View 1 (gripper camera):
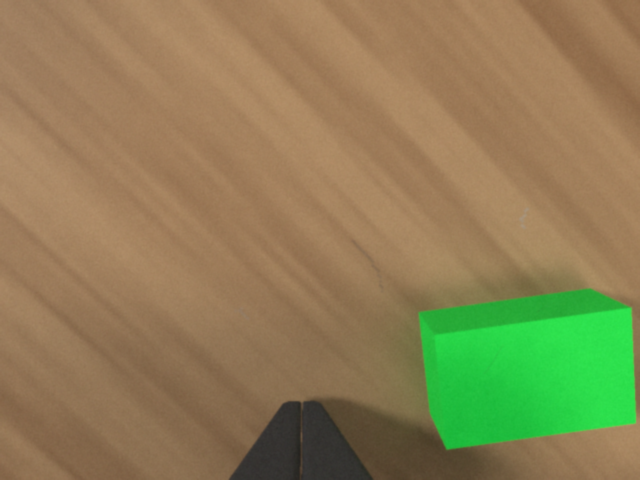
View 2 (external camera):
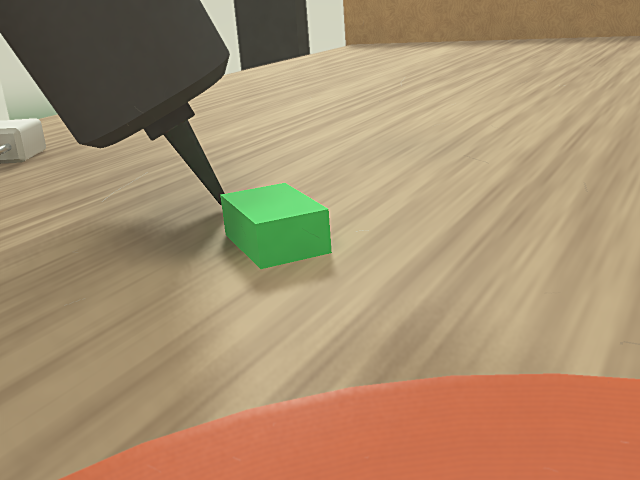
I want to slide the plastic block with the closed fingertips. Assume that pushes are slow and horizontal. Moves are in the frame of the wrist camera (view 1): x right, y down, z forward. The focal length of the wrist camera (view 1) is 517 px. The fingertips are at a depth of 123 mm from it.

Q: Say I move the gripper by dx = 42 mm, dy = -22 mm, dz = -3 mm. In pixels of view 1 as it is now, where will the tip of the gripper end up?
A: [480, 313]

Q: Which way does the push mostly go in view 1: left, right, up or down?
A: right

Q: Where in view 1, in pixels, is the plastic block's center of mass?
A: [521, 364]

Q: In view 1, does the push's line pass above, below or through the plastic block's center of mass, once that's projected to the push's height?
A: Above it

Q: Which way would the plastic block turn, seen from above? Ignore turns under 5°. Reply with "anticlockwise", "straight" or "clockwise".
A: clockwise
